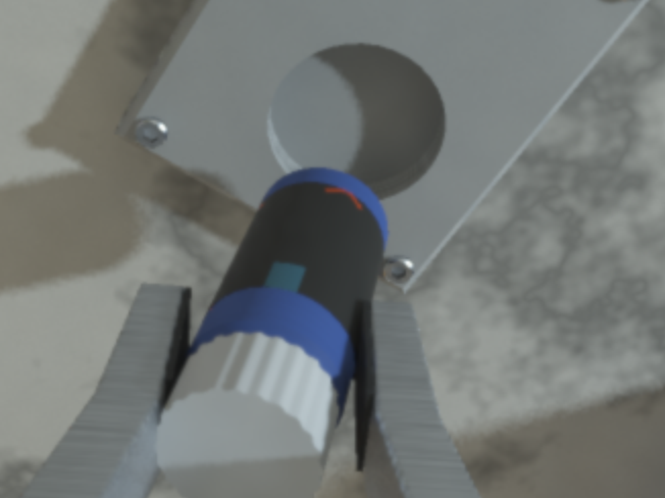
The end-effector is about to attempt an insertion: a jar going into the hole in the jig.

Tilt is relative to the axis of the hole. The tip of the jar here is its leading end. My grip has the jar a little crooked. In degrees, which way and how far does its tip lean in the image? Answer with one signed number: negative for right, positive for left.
-10.2°
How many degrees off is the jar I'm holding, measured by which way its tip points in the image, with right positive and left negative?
10.2°
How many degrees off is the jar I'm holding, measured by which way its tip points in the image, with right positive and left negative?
10.2°
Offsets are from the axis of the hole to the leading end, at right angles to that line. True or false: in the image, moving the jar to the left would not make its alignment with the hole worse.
False
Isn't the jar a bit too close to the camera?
No
